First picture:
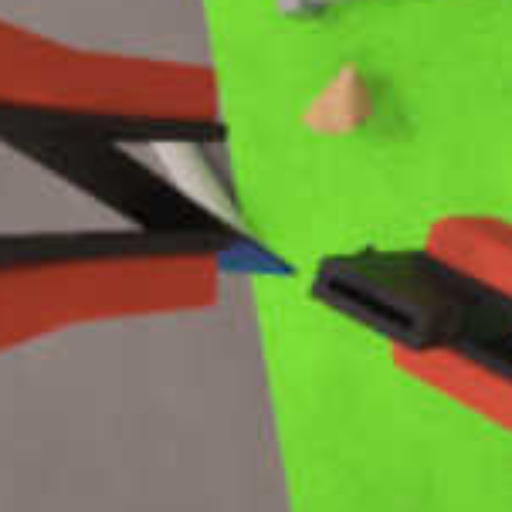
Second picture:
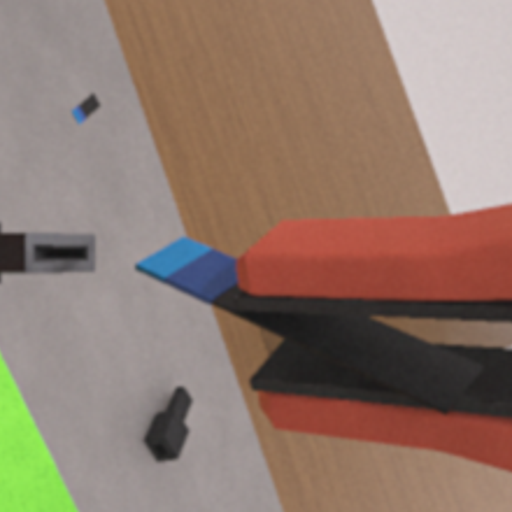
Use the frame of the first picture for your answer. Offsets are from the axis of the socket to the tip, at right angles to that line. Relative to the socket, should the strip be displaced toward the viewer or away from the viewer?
Toward the viewer
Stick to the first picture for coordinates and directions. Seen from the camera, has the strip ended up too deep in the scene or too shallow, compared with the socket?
Too deep
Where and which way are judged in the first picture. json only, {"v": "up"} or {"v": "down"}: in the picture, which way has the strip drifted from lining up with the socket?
{"v": "up"}
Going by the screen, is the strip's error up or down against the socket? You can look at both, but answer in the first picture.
The error is up on the screen.
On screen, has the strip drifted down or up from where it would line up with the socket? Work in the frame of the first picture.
Up
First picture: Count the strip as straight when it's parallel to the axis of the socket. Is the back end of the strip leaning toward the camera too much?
Yes
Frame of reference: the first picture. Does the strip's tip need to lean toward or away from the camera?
It needs to lean toward the camera.
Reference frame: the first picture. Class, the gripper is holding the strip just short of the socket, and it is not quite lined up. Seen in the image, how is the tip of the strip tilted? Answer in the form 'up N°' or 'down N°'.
down 19.0°
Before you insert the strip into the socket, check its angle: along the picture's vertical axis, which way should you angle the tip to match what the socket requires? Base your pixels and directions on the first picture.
Up
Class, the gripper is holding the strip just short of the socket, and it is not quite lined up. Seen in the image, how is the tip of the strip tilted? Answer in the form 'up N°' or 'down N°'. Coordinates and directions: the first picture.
down 19.0°
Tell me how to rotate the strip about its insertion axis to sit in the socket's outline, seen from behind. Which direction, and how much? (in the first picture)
Clockwise, 21.2 degrees
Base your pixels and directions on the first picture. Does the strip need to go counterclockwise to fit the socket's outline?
No
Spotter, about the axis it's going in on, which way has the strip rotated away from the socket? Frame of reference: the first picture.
Counterclockwise
